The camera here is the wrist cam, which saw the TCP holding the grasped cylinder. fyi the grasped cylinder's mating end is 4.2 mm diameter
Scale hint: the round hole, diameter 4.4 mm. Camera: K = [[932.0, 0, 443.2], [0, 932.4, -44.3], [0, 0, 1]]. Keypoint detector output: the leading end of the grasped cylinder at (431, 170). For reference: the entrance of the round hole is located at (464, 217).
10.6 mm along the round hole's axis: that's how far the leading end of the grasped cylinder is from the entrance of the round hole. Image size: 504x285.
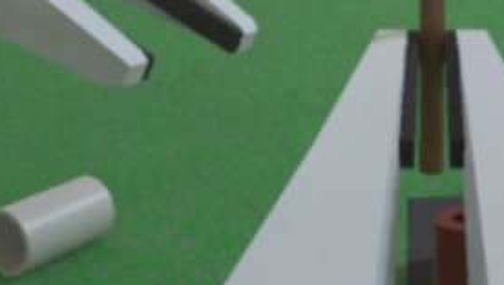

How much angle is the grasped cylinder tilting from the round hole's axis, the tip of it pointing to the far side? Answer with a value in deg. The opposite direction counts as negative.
+3
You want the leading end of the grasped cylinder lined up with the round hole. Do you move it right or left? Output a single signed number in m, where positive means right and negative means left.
+0.0054
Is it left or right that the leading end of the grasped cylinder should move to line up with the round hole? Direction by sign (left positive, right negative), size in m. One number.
-0.0054
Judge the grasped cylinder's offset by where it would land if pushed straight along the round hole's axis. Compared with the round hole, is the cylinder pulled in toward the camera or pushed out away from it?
Pulled in
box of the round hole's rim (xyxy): [451, 212, 477, 223]
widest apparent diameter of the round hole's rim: 26 px
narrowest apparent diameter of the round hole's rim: 10 px
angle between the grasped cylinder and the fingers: 94 degrees
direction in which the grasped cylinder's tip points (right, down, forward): [-0.01, 0.99, 0.17]
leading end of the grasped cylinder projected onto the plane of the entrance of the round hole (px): (431, 233)
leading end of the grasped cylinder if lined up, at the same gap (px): (464, 156)
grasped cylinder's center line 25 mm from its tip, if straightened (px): (431, 16)
